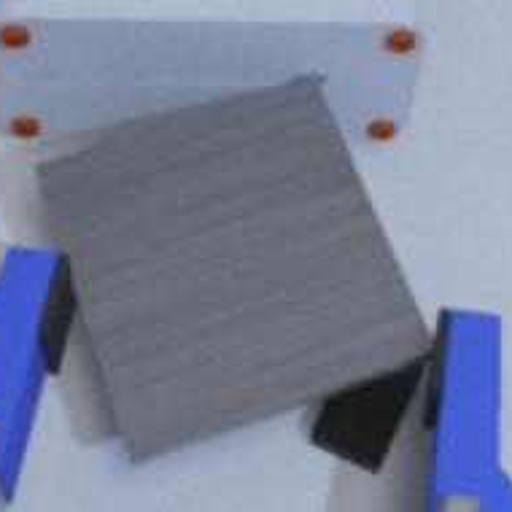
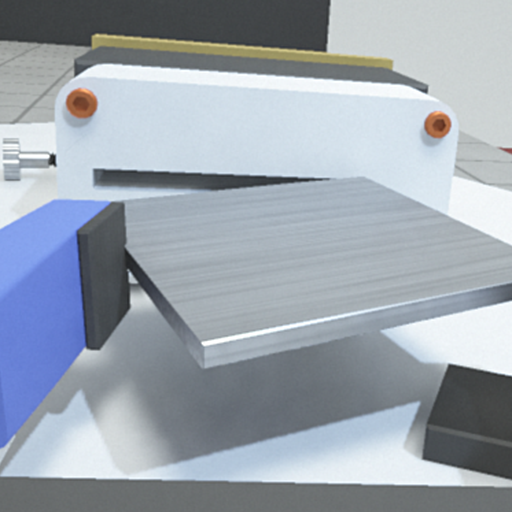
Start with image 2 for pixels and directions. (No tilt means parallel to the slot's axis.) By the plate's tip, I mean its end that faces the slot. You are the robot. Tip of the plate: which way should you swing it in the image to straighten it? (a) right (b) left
a
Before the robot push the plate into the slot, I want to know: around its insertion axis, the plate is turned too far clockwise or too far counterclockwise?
Too far counterclockwise
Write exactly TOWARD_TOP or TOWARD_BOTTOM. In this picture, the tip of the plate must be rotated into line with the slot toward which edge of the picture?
TOWARD_BOTTOM
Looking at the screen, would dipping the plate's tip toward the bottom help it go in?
Yes
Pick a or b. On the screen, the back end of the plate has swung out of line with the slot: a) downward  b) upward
a
